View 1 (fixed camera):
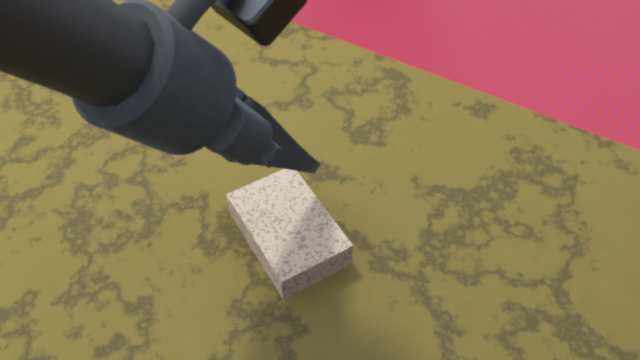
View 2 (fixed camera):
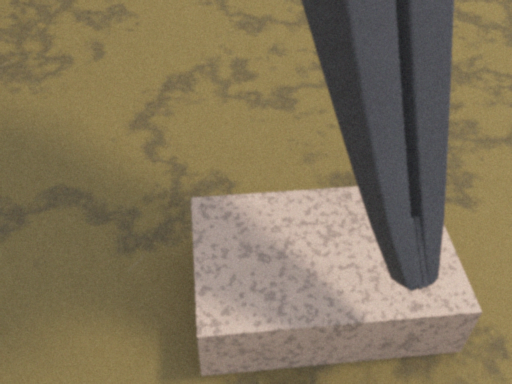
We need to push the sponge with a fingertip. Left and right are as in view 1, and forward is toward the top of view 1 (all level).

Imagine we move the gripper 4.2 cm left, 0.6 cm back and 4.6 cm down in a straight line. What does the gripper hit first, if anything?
The sponge
